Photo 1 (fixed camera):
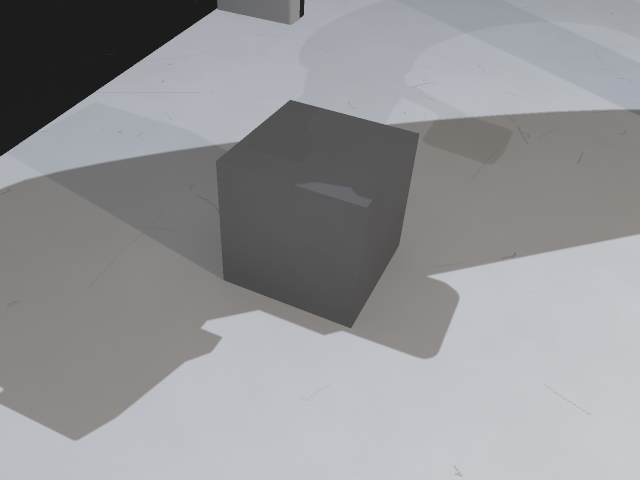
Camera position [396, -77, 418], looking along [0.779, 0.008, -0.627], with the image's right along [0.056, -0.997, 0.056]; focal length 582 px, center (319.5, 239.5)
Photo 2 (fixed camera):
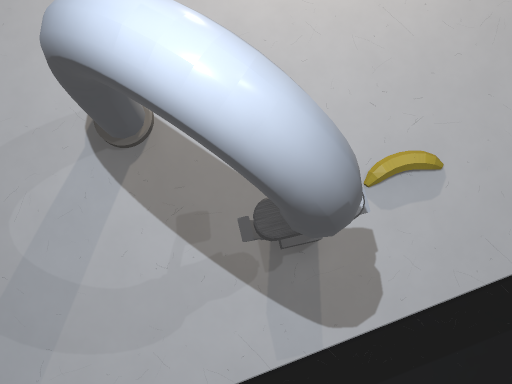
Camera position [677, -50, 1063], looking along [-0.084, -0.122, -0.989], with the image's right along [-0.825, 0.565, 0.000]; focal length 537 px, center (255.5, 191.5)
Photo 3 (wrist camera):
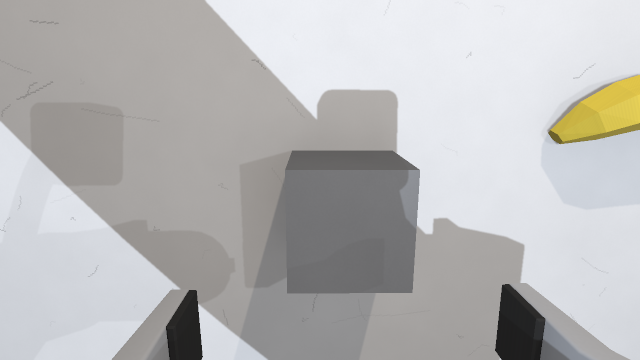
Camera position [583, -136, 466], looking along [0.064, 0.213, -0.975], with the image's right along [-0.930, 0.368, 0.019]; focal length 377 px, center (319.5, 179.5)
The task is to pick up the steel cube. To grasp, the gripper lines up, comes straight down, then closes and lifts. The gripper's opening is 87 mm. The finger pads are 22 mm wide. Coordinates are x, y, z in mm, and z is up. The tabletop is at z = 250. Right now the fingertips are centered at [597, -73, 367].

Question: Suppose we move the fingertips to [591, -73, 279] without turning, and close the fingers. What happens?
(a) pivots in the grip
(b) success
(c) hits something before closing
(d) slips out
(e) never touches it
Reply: b

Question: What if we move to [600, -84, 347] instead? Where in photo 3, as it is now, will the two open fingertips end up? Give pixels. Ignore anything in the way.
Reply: [193, 264] and [449, 259]

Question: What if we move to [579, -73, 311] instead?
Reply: [276, 232] and [475, 228]
